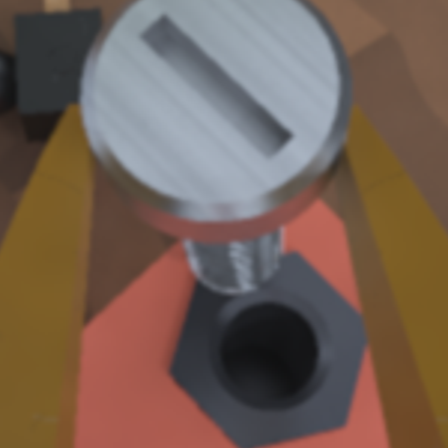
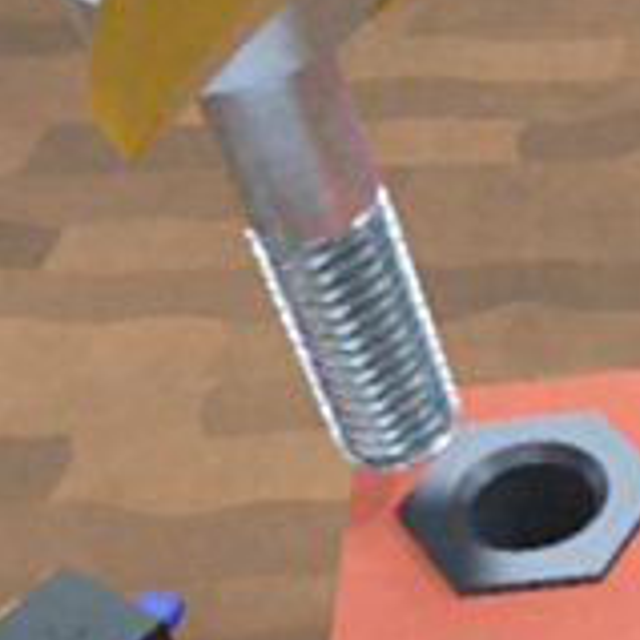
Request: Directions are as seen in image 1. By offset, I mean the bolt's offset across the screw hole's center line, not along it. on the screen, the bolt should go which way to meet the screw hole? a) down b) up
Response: a
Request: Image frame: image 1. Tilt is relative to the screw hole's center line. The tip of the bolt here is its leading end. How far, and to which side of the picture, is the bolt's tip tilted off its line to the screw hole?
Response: 5° to the right
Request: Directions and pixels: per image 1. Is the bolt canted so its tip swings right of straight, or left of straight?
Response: Right
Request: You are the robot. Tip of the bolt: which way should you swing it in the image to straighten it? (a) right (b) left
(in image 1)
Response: b
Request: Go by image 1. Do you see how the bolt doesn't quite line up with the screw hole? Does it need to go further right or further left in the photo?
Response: It needs to go further right.
